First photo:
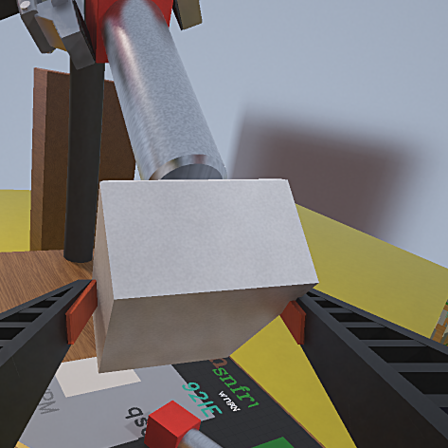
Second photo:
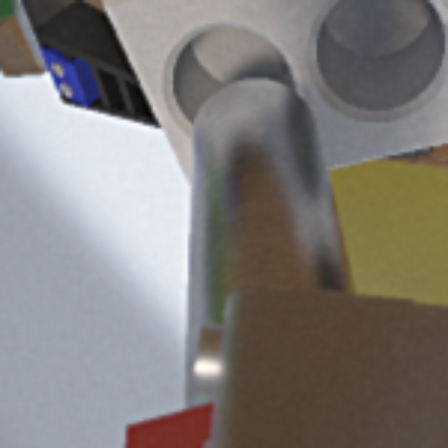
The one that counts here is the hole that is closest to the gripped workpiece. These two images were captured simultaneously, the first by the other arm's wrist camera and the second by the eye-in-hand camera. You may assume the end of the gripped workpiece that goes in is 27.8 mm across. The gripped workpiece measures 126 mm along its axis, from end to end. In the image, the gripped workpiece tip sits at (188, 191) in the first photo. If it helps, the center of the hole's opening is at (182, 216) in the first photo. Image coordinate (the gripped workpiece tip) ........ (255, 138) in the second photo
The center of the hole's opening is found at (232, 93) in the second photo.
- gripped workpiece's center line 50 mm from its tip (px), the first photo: (155, 93)
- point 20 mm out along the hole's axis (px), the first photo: (172, 162)
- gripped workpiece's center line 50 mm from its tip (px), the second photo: (269, 273)
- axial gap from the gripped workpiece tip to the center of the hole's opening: 12.5 mm
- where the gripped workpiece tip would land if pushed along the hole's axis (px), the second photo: (260, 108)
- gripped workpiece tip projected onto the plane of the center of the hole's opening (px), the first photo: (194, 224)

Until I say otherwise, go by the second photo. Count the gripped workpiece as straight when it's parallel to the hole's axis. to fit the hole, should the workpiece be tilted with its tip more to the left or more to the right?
right

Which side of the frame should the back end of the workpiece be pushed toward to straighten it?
Left

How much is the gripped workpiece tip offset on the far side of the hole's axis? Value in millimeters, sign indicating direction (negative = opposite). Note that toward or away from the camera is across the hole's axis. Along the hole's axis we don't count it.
2.1

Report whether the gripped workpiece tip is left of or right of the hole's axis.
right

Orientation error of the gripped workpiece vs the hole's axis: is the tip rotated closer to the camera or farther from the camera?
farther

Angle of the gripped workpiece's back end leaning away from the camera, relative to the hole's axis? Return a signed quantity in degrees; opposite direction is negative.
-7

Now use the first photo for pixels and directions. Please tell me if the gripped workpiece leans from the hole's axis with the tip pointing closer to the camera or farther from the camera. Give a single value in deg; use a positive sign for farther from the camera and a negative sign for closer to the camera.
-7

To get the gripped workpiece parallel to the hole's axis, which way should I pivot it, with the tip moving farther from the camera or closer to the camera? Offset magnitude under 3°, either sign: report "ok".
farther

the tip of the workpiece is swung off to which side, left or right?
right
